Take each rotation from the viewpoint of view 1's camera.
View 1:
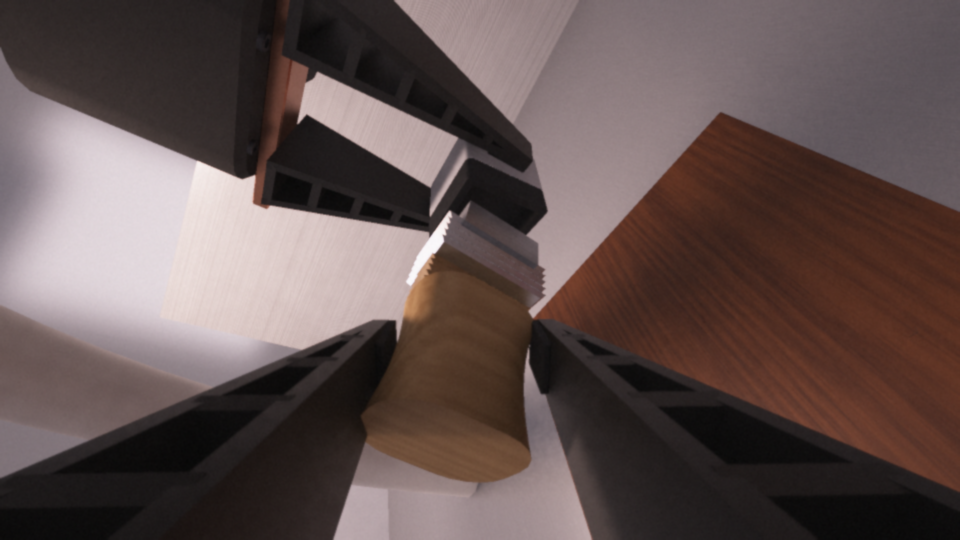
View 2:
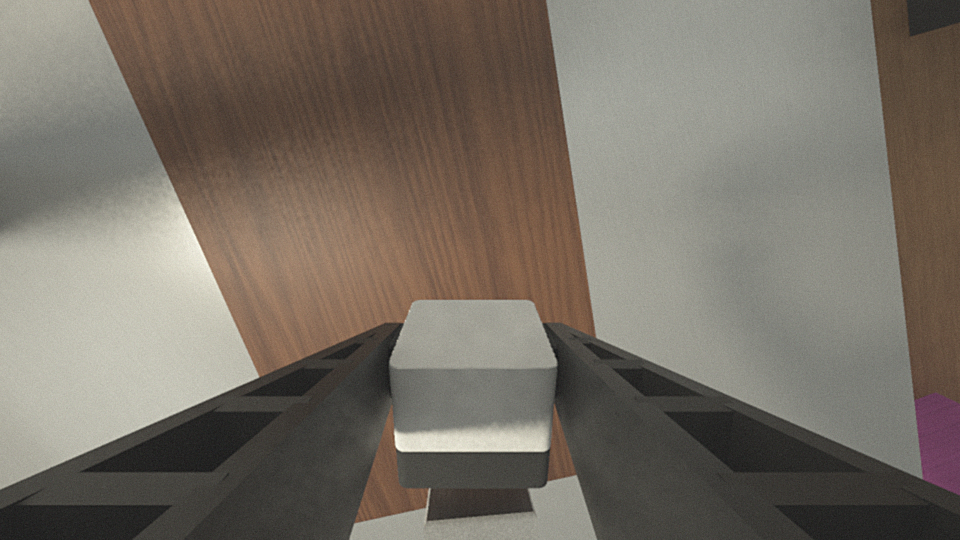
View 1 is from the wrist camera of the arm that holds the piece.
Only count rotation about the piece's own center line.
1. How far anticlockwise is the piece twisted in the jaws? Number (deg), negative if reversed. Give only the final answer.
-31.1
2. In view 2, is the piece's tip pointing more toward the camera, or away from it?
Toward
